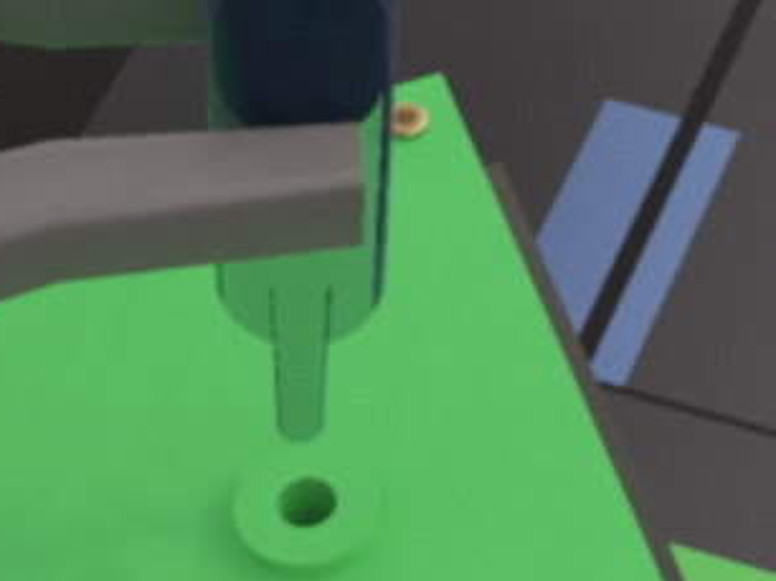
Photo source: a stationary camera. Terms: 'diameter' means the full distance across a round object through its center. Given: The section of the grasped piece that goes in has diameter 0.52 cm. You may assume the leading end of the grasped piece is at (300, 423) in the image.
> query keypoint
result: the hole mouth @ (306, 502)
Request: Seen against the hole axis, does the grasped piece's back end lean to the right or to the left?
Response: right
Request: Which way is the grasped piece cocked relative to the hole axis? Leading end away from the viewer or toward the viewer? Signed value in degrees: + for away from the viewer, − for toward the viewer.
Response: 6
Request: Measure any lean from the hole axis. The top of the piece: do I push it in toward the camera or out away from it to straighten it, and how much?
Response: Out away from the camera, 6 degrees
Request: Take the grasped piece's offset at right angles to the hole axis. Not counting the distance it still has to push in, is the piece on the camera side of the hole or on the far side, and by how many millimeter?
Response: On the far side, 2 mm.
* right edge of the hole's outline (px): (336, 496)
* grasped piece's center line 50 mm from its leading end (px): (301, 88)
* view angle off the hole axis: 35°
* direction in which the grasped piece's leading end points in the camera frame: [-0.07, 0.50, 0.86]
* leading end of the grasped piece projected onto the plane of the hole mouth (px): (312, 486)
